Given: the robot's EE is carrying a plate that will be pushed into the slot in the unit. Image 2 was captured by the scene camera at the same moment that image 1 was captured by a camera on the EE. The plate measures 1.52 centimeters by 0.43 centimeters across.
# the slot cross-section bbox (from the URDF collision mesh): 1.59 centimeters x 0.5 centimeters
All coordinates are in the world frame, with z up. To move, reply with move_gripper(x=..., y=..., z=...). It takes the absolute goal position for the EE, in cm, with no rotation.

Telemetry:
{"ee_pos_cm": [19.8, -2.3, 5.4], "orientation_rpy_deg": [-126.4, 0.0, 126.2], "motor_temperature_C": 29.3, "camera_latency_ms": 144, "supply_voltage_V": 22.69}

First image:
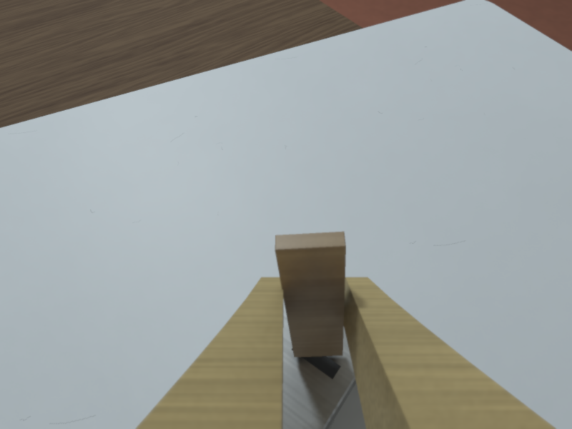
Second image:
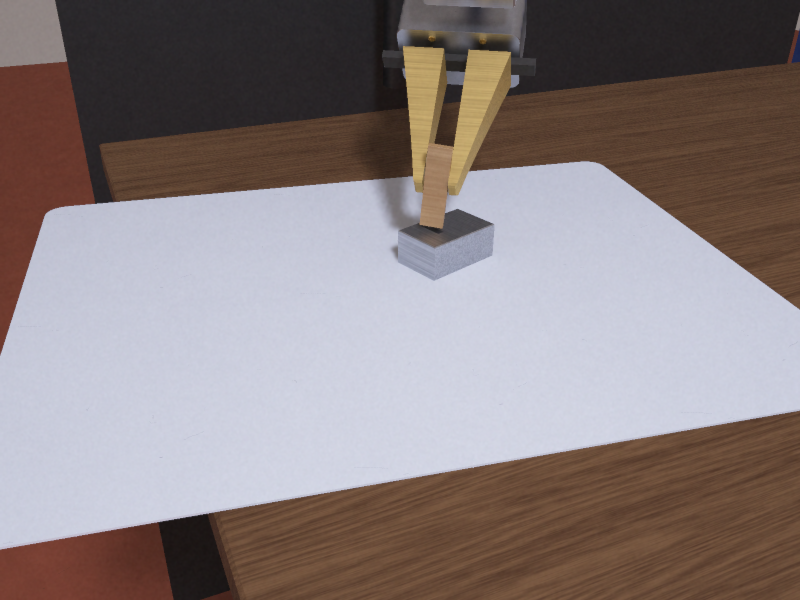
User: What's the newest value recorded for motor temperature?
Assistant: 29.3 C
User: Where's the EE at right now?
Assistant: [19.8, -2.3, 5.4]
